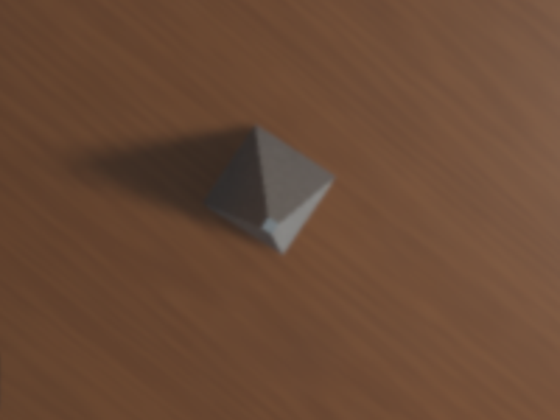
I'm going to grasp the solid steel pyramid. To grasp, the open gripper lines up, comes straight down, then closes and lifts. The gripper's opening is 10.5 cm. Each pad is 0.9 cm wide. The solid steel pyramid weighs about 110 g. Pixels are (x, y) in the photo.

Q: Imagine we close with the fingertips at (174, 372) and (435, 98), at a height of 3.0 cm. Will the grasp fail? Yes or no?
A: Yes
